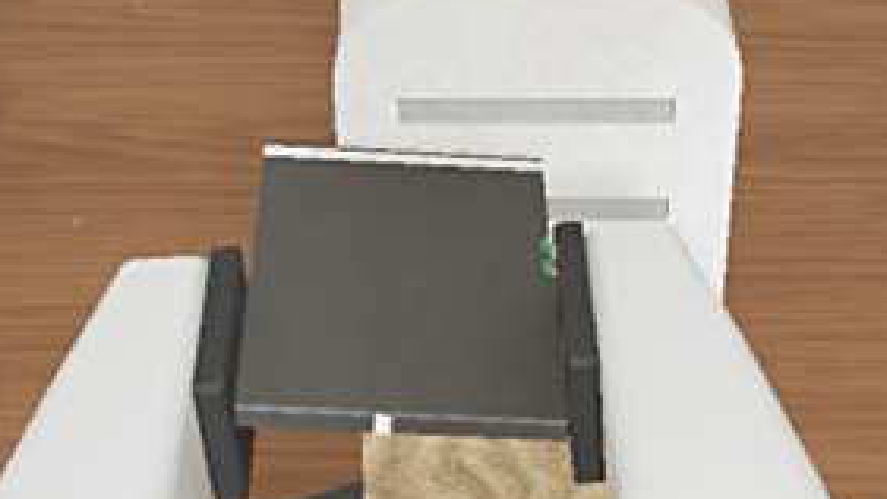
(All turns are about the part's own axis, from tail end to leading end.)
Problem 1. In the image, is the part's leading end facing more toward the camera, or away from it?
away
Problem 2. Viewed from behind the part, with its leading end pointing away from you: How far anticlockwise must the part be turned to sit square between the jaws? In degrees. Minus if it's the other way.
+9
